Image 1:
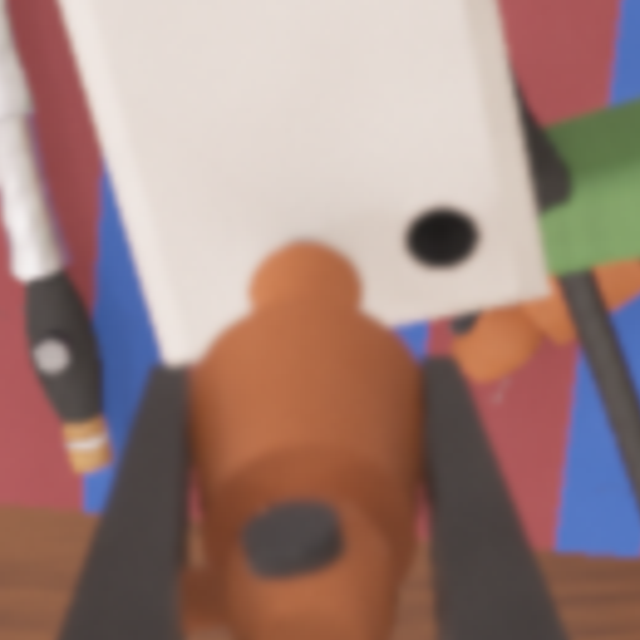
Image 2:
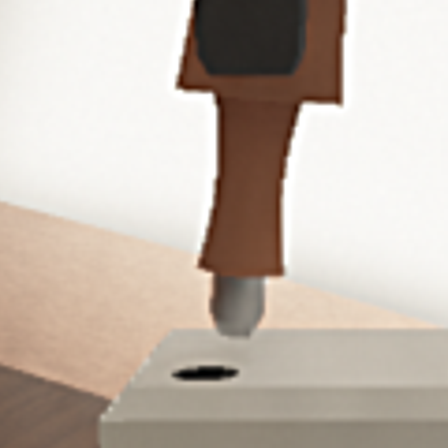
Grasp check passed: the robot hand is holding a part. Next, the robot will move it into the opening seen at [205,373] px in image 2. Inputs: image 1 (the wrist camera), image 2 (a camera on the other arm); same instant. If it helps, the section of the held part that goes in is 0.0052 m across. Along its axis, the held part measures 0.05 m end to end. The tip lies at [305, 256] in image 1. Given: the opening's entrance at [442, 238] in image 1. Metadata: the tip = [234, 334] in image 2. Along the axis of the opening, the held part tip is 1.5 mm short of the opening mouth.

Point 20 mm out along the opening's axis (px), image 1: [462, 399]
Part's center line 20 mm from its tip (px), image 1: [307, 390]
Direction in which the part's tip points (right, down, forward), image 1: [-0.02, -0.43, 0.90]
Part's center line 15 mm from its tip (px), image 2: [250, 174]
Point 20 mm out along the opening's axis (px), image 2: [199, 139]
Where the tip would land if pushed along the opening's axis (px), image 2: [234, 349]
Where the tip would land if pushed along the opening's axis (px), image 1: [304, 245]
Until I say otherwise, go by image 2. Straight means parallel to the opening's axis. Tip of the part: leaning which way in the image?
Left
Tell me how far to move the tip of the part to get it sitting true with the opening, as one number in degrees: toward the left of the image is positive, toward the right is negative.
-6.6°
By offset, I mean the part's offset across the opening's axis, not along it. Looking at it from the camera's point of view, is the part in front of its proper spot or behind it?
behind
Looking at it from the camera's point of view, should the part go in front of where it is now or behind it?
front
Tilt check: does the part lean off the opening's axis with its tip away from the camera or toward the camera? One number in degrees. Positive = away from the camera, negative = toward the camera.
+1.4
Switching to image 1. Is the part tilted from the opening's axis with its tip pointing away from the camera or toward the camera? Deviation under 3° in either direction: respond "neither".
Away
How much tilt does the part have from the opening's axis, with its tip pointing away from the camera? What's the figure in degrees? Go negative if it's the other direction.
+6.8
